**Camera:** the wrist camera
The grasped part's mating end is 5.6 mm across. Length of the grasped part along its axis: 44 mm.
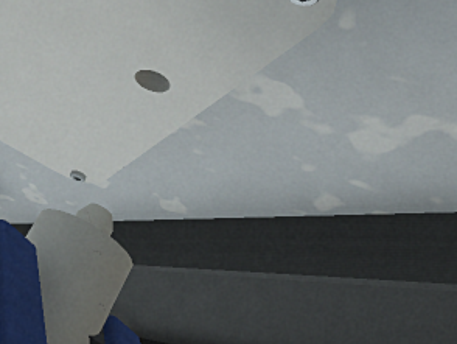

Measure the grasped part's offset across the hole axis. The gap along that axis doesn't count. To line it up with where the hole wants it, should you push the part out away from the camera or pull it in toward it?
Push out
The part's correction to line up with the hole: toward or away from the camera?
Away
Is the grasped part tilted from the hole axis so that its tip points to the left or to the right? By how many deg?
6° right
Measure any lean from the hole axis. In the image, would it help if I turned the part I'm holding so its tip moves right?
No
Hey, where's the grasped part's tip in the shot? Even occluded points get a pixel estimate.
(100, 210)
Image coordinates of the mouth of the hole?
(152, 81)
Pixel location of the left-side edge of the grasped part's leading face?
(89, 204)
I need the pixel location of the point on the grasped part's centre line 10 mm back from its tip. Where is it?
(68, 270)
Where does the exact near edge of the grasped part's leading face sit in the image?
(102, 206)
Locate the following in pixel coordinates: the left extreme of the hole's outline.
(134, 74)
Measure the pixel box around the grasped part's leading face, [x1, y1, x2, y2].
[89, 203, 112, 218]
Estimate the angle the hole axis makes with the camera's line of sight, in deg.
57
